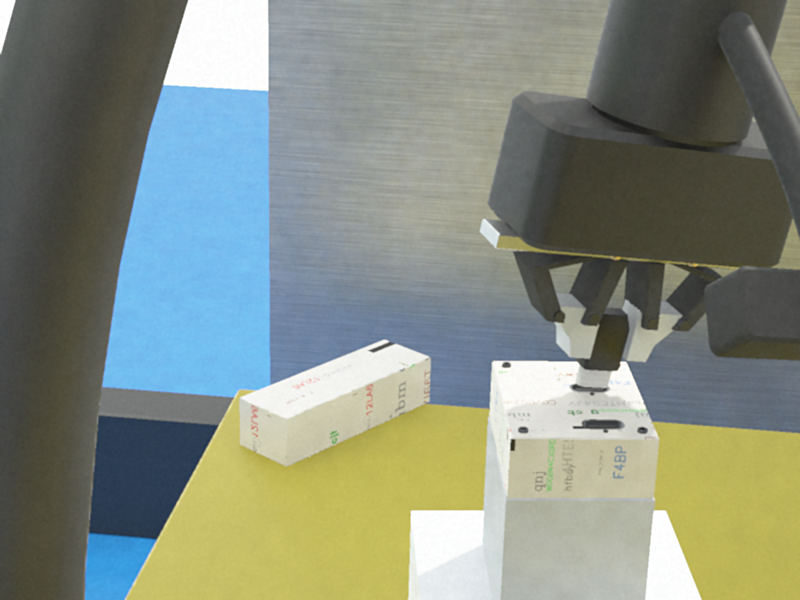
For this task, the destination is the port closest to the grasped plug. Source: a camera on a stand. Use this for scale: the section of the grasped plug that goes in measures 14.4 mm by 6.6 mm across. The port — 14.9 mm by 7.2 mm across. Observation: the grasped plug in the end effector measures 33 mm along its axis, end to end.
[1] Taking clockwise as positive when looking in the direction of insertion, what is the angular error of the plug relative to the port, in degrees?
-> -16.3°

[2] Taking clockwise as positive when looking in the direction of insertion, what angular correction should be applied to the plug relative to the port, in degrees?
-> 16.3°

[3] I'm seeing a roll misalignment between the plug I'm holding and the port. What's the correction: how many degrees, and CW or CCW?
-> 16.3° CW

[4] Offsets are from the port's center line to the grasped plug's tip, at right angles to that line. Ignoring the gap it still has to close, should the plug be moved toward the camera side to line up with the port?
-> No

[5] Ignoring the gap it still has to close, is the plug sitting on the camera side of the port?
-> Yes

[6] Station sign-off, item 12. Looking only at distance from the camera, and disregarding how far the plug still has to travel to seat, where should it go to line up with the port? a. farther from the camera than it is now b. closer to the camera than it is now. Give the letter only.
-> a

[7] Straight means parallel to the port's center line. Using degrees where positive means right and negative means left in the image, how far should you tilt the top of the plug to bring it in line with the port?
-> -10.2°

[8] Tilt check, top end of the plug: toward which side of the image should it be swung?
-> Left

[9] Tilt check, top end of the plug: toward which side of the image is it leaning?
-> Right
